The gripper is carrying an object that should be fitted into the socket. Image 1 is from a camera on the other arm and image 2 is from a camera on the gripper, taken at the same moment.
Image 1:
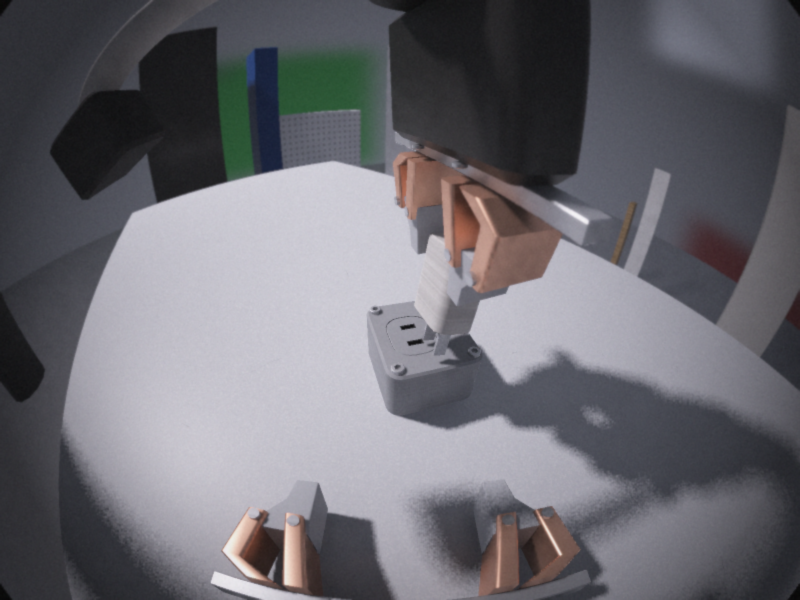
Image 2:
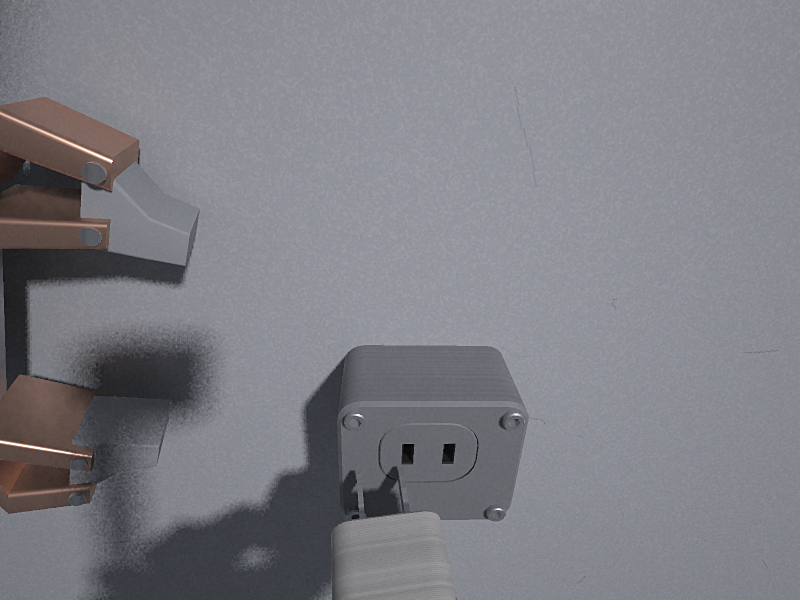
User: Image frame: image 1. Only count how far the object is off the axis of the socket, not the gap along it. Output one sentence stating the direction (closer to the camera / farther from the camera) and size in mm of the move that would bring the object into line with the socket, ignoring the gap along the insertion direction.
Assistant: Move it 11.2 mm farther from the camera.
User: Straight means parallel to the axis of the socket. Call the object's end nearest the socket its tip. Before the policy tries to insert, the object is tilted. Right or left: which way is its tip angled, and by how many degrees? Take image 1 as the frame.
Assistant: Left, 7.4 degrees
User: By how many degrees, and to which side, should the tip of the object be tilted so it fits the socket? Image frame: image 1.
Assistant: 7.4° to the right
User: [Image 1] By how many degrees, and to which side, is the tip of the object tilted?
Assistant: 7.4° to the left
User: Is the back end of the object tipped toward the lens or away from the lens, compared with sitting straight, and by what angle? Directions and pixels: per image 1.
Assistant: Away from the lens, 9.9°
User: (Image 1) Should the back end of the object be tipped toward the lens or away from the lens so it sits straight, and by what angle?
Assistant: Toward the lens, 9.9°
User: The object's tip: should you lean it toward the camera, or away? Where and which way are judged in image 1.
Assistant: away
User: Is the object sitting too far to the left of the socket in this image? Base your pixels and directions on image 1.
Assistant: No
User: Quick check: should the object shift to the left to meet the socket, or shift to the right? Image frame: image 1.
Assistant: It should shift to the left.
